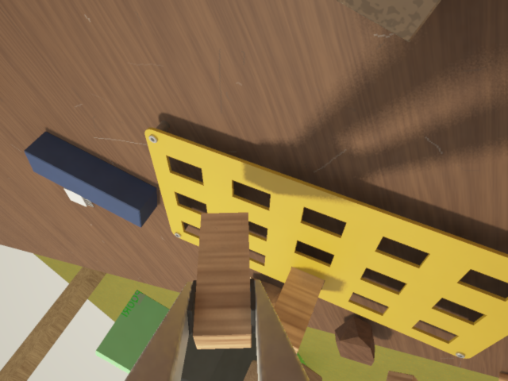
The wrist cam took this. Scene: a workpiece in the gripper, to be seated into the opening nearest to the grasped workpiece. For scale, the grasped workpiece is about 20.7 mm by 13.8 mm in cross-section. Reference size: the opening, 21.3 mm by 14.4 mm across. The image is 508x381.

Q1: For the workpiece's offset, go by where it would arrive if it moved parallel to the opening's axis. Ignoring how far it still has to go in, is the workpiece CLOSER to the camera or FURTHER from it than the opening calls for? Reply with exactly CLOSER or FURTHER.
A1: CLOSER

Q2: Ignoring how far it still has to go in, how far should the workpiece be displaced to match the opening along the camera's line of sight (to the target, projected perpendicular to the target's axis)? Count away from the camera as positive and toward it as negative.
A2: +10 mm

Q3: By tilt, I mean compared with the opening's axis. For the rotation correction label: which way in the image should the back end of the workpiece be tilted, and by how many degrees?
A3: Left, 24°

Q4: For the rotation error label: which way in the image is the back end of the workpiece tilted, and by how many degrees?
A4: Right, 24°

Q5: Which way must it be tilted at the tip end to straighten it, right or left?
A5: right

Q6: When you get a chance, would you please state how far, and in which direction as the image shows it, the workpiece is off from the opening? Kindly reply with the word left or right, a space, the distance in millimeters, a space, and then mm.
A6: left 4 mm

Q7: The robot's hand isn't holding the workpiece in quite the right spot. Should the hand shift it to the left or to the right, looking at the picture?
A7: It should shift it to the right.

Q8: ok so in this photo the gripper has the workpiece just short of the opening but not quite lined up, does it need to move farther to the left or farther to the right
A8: farther to the right

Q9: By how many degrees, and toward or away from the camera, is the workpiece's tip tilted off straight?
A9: 10 degrees, away from the camera.
